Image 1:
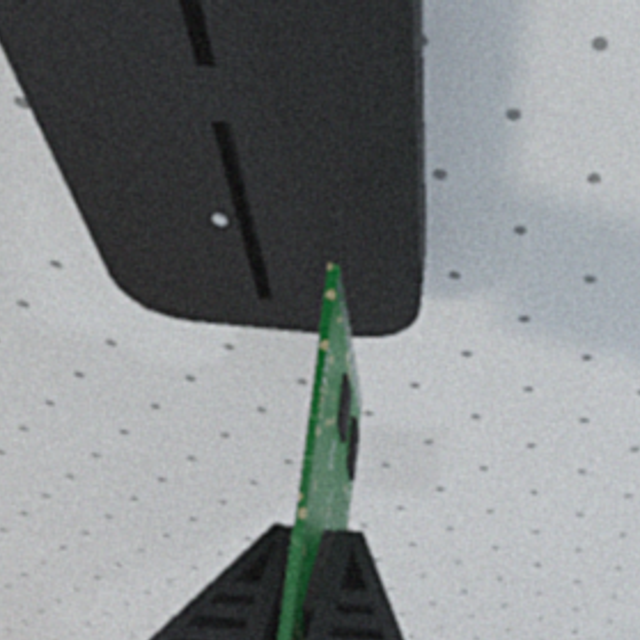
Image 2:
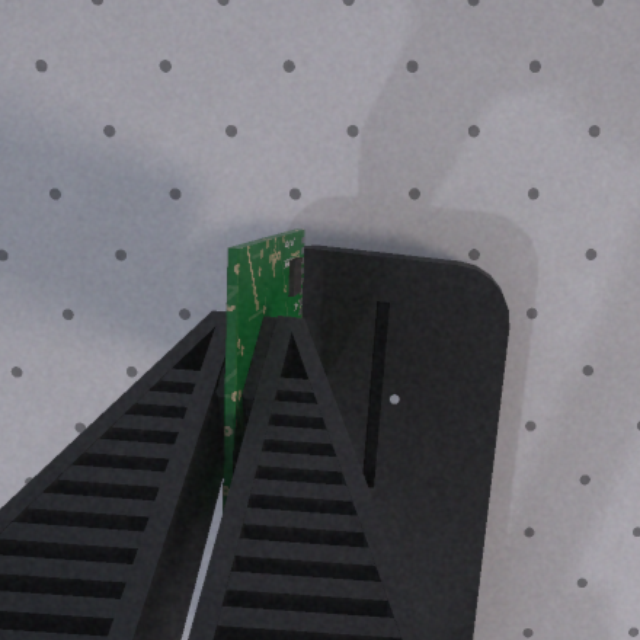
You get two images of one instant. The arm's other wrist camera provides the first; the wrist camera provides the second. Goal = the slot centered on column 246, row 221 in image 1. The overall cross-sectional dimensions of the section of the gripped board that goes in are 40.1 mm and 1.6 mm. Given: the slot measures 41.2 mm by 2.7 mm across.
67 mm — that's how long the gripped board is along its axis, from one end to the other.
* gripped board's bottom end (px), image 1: [347, 338]
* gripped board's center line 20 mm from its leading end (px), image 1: [334, 441]
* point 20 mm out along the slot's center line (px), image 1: [230, 327]
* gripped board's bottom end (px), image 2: [297, 329]
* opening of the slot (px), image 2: [375, 396]
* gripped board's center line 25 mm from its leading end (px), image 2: [277, 348]
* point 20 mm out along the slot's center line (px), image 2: [367, 416]
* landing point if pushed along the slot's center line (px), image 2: [304, 323]
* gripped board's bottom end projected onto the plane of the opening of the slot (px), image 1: [353, 286]
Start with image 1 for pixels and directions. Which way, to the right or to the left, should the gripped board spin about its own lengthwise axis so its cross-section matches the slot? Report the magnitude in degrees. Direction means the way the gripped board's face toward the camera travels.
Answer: 1.4° right
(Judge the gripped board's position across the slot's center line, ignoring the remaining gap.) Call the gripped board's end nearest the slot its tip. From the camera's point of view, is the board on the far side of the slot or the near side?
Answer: The far side
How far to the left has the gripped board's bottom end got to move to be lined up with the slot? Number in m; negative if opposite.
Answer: 0.0188
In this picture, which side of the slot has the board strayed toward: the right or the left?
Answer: It has strayed toward the right.
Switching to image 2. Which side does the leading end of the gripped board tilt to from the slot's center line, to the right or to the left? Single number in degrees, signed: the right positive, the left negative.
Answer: -0.7
